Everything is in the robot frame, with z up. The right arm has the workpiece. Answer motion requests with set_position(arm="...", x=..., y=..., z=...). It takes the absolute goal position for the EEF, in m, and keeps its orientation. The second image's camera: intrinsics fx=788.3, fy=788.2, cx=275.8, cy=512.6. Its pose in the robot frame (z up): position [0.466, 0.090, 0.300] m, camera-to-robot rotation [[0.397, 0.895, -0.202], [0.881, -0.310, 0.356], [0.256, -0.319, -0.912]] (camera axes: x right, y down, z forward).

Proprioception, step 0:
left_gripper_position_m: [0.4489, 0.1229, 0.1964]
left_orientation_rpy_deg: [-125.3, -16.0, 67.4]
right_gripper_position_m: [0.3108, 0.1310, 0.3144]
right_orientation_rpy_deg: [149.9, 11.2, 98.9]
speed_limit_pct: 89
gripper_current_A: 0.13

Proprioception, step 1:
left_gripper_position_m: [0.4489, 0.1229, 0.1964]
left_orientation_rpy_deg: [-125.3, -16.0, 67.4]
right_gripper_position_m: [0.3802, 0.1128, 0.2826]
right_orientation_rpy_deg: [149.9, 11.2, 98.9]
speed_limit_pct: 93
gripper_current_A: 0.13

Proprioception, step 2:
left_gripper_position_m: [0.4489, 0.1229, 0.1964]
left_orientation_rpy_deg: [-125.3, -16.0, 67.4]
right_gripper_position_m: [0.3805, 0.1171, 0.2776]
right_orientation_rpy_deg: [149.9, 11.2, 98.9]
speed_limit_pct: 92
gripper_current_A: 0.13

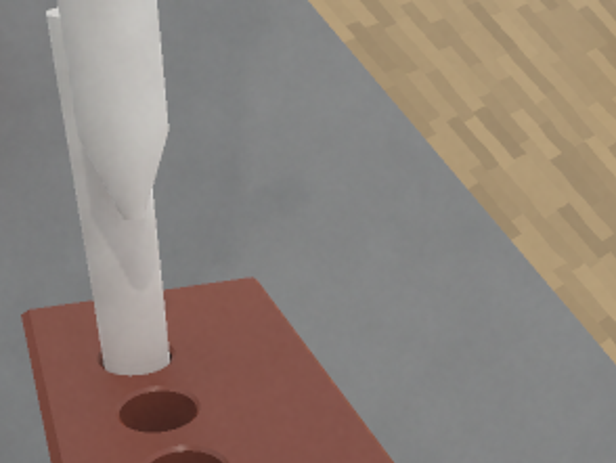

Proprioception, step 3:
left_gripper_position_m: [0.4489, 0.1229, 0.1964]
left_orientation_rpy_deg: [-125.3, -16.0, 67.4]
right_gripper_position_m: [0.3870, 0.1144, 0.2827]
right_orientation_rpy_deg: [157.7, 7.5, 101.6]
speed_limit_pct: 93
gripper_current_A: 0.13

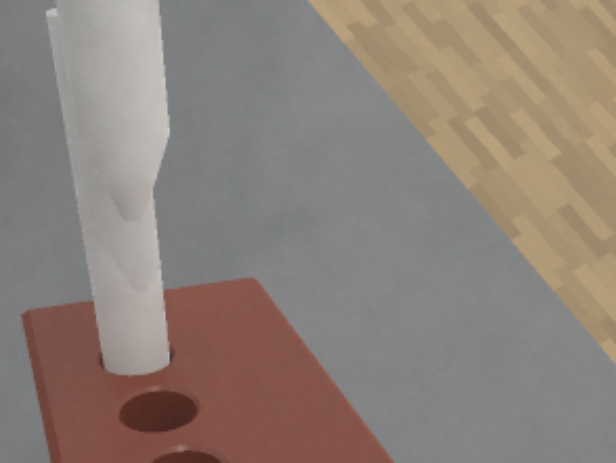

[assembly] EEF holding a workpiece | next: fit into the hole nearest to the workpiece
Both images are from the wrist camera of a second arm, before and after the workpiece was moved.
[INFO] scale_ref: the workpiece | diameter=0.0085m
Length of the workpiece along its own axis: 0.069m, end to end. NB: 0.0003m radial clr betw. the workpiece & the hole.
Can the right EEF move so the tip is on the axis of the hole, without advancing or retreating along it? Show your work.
Now at [0.3870, 0.1144, 0.2827]
Move by [0.0000, 0.0002, 0.0000]
x: 0.3870 + 0.0000 = 0.3870
y: 0.1144 + 0.0002 = 0.1146
z: 0.2827 + 0.0000 = 0.2827
Answer: set_position(arm="right", x=0.3870, y=0.1146, z=0.2827)
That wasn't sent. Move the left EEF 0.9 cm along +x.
set_position(arm="left", x=0.4579, y=0.1229, z=0.1964)
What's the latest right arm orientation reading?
[157.7, 7.5, 101.6]
